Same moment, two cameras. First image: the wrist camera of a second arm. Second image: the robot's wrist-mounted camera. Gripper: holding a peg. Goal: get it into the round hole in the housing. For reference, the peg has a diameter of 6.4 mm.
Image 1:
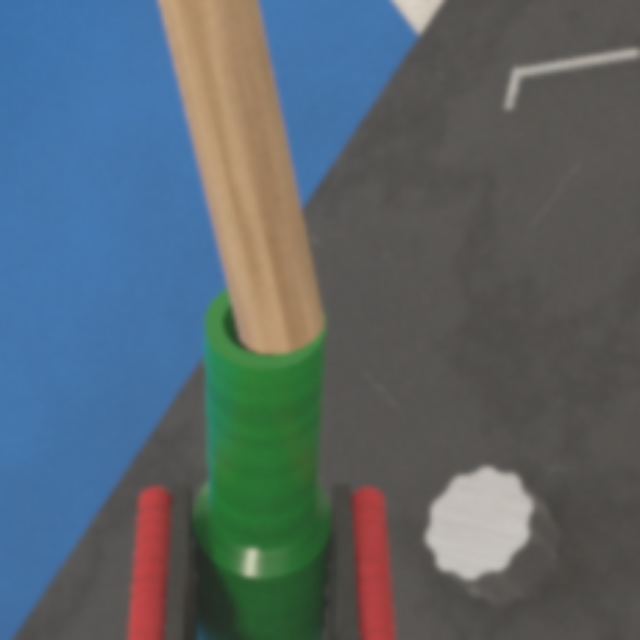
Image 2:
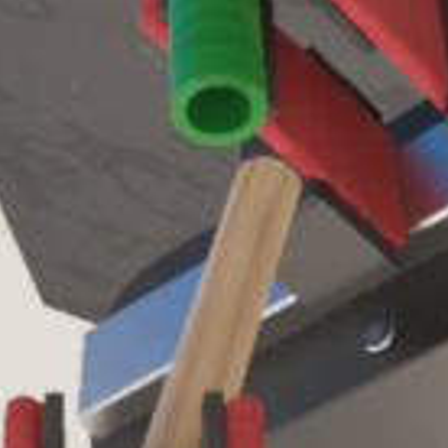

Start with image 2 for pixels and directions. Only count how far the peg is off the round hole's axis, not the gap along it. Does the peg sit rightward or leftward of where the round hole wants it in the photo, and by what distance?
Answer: Rightward, 4.6 mm
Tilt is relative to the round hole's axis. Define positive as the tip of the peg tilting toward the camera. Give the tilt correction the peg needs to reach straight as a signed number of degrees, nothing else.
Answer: 2
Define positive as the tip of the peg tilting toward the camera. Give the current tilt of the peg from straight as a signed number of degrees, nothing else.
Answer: -2
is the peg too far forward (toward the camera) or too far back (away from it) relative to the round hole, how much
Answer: too far back, 4.2 mm
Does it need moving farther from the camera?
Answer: No.
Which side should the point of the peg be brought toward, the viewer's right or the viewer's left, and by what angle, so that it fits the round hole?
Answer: The viewer's left, 16°
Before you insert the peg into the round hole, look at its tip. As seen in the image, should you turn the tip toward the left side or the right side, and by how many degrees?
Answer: The left side, 16 degrees
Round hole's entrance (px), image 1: (265, 322)
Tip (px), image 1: (281, 326)
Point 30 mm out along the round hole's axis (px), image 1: (268, 21)
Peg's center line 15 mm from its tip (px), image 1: (243, 156)
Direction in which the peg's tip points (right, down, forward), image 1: [0.18, 0.86, 0.48]
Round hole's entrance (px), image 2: (218, 110)
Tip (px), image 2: (268, 181)
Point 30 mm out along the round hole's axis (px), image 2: (229, 341)
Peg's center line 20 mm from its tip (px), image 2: (221, 327)
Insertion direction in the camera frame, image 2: [-0.02, -0.62, 0.78]
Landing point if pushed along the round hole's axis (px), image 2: (265, 138)
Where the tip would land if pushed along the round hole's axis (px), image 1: (280, 381)
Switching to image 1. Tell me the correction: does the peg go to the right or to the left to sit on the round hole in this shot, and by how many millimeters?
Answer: To the left, 1.3 millimeters
